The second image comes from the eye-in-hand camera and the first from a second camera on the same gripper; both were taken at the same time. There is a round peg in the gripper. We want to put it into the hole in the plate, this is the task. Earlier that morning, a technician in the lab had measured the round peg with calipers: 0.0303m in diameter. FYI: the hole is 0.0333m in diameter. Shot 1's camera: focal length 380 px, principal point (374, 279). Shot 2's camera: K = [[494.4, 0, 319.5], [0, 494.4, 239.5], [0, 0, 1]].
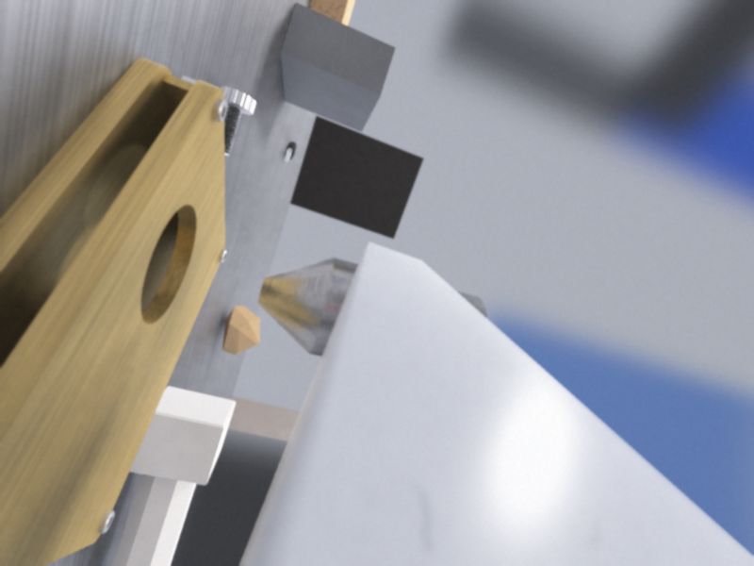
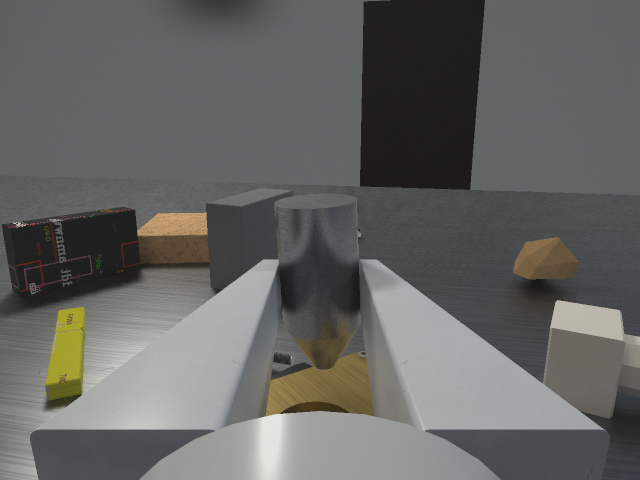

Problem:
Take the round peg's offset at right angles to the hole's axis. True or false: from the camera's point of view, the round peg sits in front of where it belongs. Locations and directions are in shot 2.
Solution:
False

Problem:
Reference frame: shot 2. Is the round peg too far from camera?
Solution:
Yes

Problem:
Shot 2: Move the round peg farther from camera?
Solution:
No

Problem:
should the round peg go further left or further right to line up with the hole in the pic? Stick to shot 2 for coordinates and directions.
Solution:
further left

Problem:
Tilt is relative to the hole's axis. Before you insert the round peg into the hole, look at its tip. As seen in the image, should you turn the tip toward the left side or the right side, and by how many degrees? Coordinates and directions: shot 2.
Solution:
The left side, 3 degrees
